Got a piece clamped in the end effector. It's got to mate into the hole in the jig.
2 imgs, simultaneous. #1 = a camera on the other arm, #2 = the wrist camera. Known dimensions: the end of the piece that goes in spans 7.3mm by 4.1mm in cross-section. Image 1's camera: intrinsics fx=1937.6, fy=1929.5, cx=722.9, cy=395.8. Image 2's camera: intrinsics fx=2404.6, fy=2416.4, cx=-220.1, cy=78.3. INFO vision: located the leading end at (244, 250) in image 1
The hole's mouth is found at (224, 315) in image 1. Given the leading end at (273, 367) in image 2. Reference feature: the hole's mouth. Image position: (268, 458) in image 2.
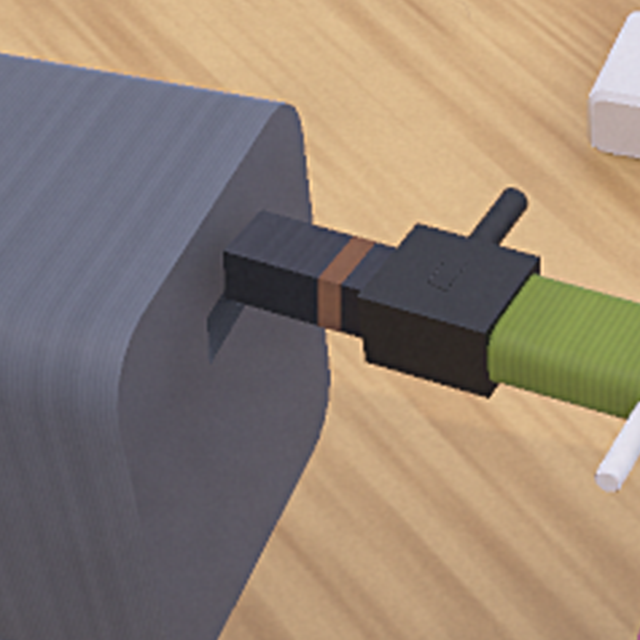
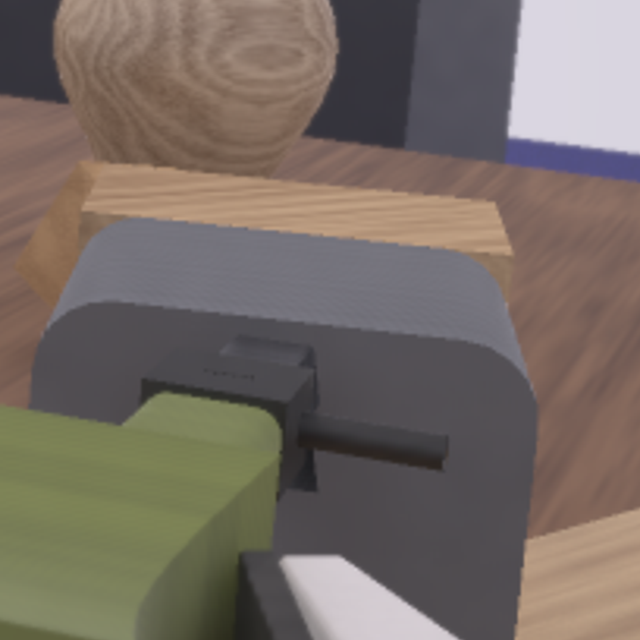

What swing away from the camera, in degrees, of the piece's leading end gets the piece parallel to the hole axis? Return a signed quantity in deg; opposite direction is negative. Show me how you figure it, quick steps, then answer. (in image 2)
Leading end at (273, 367)
50 mm back along its center line: (107, 555)
If it were straight, that would be at (253, 604)
The difference has a component of 26.8 px towards the camera
At about 17.94 px/mm, that's 26.8 / 17.94 = 1.5 mm
Its back end leans asin(1.5 / 50) = 2° that way, so its leading end points away from the camera
Answer: -2
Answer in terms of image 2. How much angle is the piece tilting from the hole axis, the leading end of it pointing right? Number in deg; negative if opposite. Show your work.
Leading end at (273, 367)
50 mm back along its center line: (107, 555)
If it were straight, that would be at (253, 604)
The difference has a component of 149.9 px left
At about 18.94 px/mm, that's 149.9 / 18.94 = 7.9 mm
Its back end leans asin(7.9 / 50) = 9° that way, so its leading end points right
Answer: 9
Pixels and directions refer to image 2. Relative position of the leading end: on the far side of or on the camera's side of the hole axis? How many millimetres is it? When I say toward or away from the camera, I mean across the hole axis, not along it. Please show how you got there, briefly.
Image 2: leading end at (273, 367), hole at (268, 458)
Image 1: leading end at (244, 250), hole at (224, 315)
Let g be the gap along the axis, d the offset away from image 2's camera, and s the offset to the right in image 2
s ≈ -0.2 mm
In image 2 it looks -6.6 mm out along the axis: 0.29 g + 0.96 d = -6.6
In image 1 it looks 0.6 mm out along the axis: 0.94 g + 0.25 d + 0.25 s = 0.6
Solving: g = 2.7 mm, d = -7.7 mm
Answer: camera's side, 7.7 mm
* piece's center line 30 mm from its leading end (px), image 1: (600, 351)
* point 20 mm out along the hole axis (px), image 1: (463, 359)
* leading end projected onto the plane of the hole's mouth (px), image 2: (274, 357)
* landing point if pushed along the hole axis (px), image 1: (211, 244)
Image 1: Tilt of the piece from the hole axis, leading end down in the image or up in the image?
up
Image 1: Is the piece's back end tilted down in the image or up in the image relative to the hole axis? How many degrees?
down, 5°
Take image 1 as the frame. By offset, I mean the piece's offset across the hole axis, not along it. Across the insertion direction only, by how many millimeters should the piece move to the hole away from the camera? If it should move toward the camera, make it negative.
+5.5 mm
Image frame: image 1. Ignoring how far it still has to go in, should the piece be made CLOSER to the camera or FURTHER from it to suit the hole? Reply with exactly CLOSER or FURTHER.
FURTHER
